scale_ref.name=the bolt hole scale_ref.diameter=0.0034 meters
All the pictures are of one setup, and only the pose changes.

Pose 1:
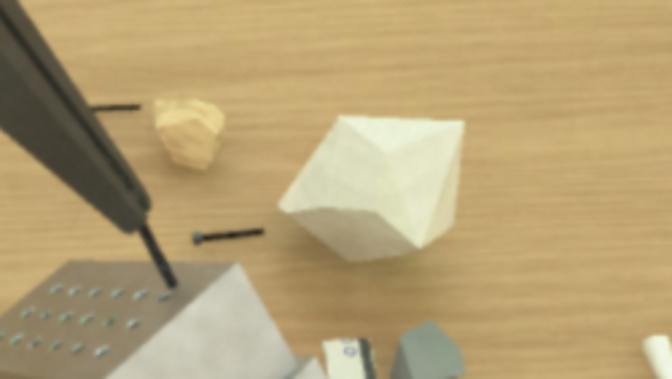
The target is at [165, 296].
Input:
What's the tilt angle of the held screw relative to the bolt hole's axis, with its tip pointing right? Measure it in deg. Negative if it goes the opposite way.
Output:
-3.1
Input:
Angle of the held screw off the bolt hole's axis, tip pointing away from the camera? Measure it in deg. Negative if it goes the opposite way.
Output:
5.6
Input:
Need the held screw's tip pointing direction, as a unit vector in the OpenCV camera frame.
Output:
[0.44, 0.81, 0.39]

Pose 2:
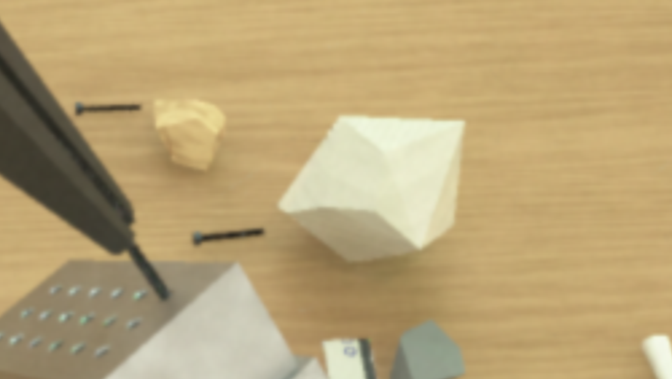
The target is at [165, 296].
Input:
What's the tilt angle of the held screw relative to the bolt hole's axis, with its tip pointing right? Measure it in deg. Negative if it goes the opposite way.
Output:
3.0
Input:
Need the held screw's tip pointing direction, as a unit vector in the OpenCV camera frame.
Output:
[0.51, 0.71, 0.48]

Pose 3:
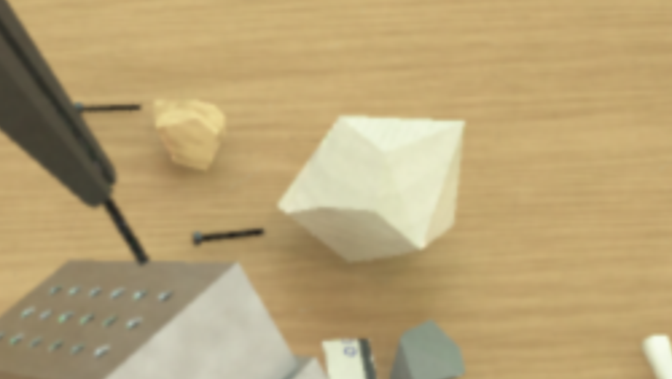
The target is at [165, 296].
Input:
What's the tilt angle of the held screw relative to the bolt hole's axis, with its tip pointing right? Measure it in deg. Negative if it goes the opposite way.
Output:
0.0
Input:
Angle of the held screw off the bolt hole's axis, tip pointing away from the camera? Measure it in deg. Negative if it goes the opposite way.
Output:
0.0
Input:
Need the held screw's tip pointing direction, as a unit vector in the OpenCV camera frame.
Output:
[0.51, 0.81, 0.30]

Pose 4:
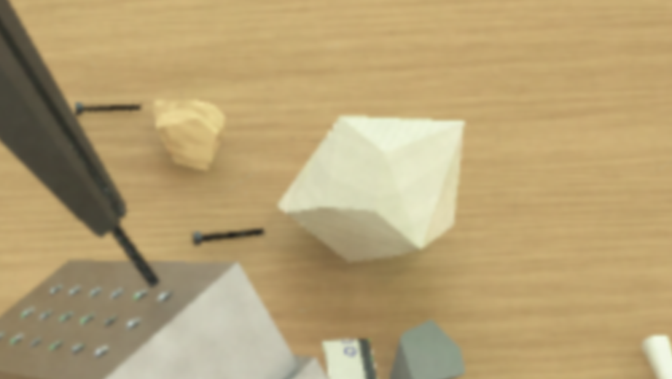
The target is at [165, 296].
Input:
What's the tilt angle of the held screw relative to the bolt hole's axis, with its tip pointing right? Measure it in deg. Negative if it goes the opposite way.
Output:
3.6
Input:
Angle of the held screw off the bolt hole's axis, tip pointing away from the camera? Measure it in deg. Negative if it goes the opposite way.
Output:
8.8
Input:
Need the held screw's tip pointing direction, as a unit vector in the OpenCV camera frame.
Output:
[0.53, 0.73, 0.44]

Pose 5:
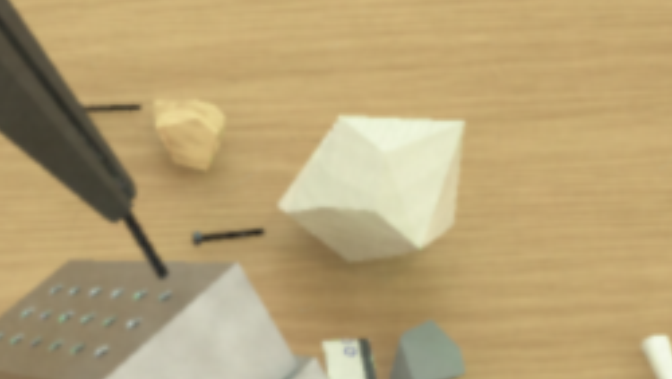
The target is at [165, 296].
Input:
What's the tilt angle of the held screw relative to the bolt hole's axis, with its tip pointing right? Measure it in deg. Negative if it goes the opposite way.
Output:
0.0
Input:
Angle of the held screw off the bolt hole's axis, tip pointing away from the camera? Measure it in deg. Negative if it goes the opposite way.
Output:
0.0
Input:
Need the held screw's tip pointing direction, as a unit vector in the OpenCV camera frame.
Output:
[0.51, 0.81, 0.30]

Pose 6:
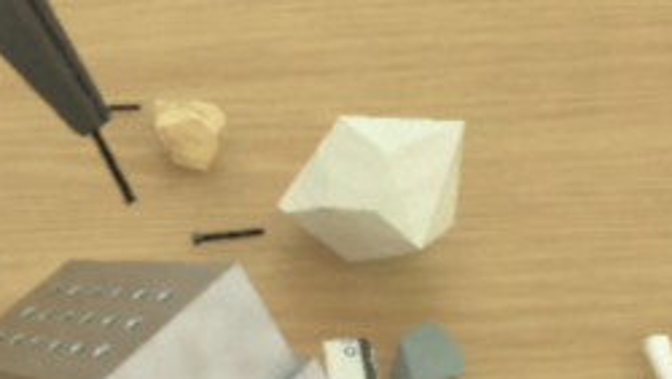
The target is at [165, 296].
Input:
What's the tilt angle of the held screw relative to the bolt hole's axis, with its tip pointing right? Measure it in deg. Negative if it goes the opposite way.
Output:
-3.7
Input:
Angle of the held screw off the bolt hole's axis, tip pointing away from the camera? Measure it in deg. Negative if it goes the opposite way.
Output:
-11.9
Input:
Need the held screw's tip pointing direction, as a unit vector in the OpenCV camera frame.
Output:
[0.47, 0.88, 0.10]

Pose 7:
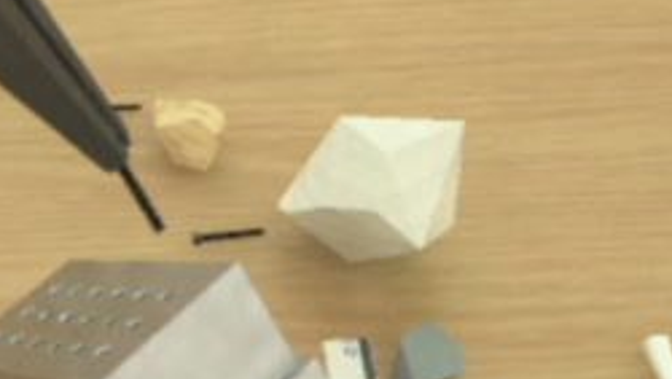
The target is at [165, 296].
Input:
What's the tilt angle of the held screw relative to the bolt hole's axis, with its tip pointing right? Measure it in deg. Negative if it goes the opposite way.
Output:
0.1
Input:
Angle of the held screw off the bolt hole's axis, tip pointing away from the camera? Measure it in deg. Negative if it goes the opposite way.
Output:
-5.2
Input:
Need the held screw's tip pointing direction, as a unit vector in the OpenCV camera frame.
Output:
[0.52, 0.83, 0.21]

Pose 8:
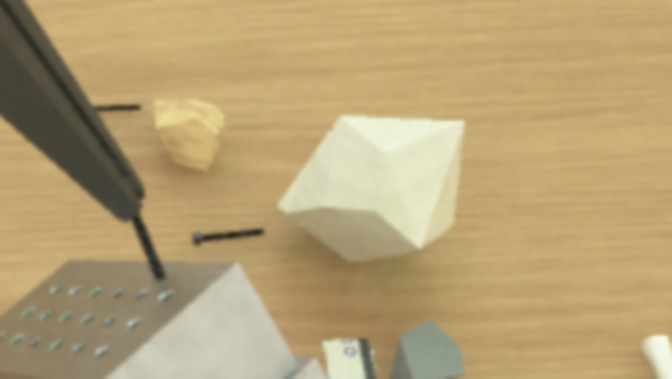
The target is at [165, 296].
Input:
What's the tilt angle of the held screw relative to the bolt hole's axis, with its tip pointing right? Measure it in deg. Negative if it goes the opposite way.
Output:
-8.7
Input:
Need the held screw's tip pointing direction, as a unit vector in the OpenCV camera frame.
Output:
[0.37, 0.87, 0.31]
